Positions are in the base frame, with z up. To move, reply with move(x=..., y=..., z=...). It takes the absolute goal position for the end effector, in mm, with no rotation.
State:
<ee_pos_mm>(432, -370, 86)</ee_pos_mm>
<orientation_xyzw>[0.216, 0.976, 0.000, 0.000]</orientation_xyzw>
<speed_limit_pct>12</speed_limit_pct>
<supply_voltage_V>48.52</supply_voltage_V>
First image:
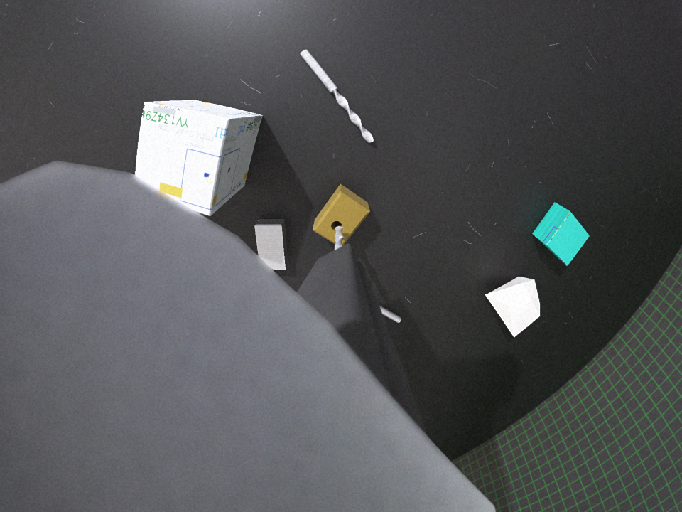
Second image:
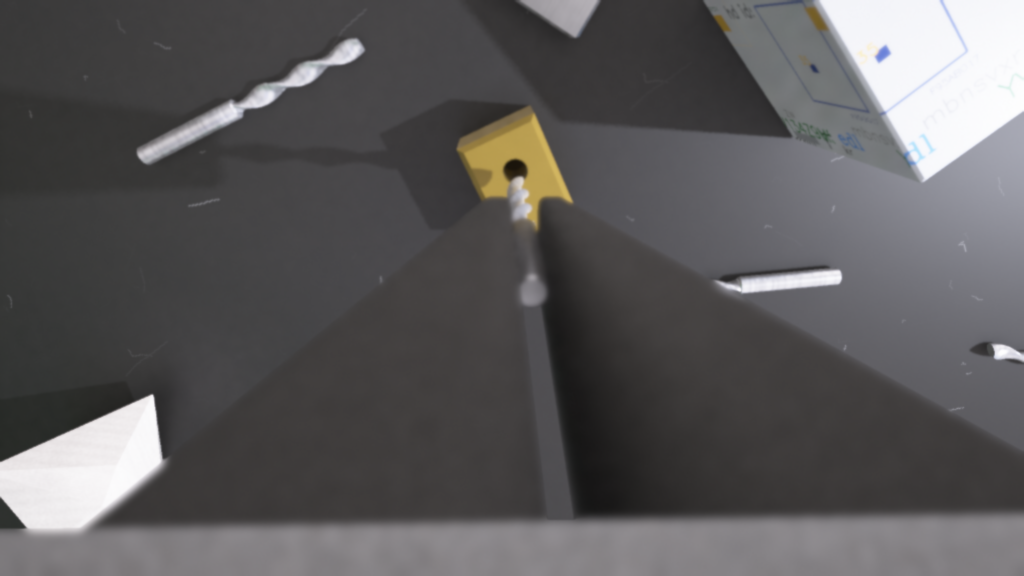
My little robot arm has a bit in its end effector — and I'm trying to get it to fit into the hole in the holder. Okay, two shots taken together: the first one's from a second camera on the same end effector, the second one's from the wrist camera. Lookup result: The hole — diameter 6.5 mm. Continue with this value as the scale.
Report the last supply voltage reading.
48.52 V

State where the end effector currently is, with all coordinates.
(432, -370, 86)

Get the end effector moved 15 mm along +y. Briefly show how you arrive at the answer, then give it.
Now at (432, -370, 86)
Move by (0, 15, 0)
x: 432 + 0 = 432
y: -370 + 15 = -355
z: 86 + 0 = 86
So: move(x=432, y=-355, z=86)
